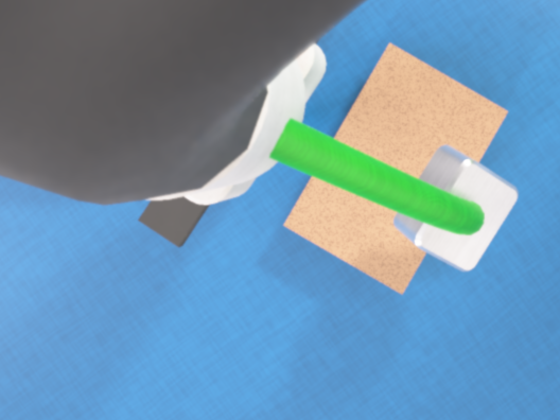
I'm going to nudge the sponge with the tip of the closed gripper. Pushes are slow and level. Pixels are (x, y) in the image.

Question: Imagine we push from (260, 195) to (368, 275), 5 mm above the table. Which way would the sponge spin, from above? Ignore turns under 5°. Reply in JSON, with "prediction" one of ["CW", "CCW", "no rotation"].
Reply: {"prediction": "CCW"}
